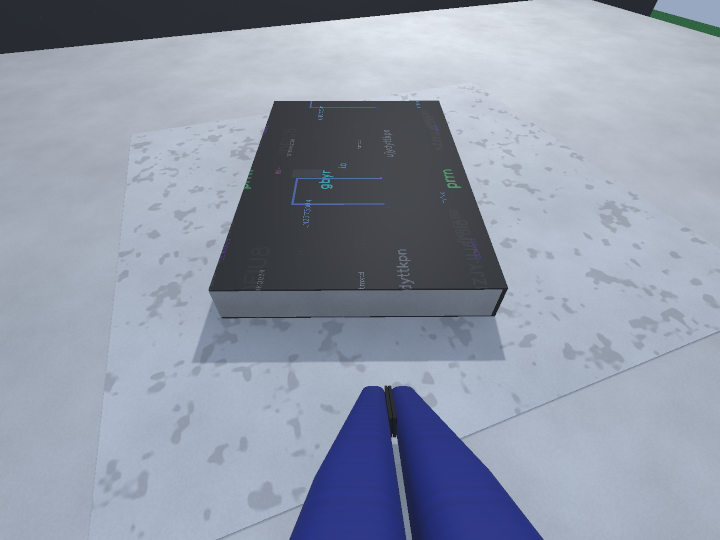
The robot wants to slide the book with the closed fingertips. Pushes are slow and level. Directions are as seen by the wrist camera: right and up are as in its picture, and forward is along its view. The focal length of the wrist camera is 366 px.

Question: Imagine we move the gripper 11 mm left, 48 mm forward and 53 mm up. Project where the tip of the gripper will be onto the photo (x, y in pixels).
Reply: [358, 252]

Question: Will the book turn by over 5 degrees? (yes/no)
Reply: no
